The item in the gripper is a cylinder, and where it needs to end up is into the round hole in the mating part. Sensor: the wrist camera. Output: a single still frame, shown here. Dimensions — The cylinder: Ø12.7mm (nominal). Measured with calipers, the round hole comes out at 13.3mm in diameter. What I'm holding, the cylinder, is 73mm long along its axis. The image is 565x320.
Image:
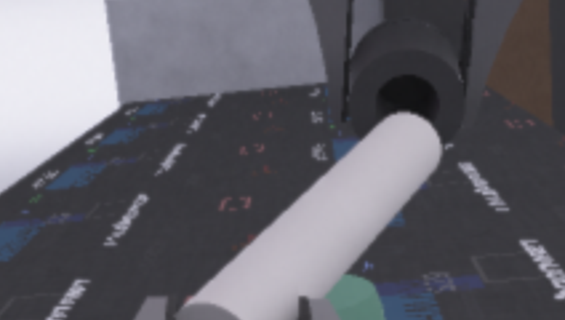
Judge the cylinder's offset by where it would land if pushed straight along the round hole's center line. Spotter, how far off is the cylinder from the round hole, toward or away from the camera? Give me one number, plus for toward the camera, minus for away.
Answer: +2.6 mm

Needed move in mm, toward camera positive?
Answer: -2.6 mm

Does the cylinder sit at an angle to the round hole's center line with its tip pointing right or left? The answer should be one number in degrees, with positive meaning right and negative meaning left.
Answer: 21

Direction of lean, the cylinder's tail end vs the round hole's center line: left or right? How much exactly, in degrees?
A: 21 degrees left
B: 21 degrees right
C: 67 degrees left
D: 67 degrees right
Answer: A

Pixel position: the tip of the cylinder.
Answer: [406, 147]

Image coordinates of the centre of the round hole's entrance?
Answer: [406, 106]

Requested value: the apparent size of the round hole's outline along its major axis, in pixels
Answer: 66

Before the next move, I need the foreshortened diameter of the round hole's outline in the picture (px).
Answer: 62

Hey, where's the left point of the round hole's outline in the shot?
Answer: [373, 109]

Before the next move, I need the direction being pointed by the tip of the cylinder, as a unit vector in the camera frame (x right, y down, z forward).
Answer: [0.44, -0.44, 0.78]

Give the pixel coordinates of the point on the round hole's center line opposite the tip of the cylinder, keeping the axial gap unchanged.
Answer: [411, 160]

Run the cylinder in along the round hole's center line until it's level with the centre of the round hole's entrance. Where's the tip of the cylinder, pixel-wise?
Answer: [402, 94]
